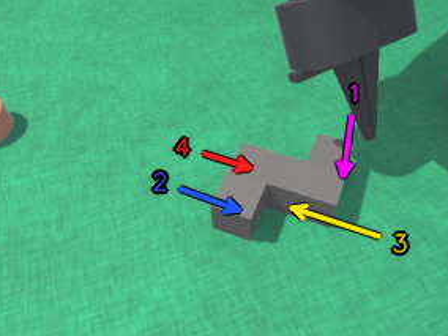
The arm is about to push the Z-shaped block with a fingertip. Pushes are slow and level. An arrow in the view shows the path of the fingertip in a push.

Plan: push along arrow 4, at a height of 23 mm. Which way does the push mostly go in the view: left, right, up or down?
right

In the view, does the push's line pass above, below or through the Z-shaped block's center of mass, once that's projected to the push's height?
Through it

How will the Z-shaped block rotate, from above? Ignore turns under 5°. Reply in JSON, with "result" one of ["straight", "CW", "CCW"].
{"result": "straight"}
